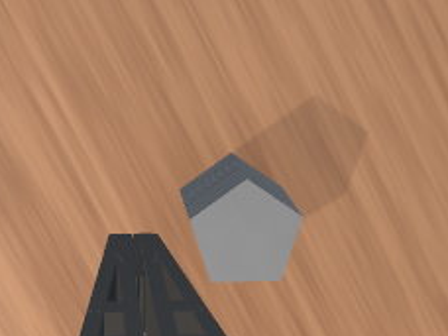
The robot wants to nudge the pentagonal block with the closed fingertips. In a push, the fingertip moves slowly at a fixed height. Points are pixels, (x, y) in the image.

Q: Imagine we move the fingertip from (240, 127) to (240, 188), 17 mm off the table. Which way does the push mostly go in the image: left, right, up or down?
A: down

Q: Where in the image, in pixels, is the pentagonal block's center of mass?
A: (238, 219)

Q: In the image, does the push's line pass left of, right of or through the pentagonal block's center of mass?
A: Through it

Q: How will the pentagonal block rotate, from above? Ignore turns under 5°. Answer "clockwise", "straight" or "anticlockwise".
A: straight
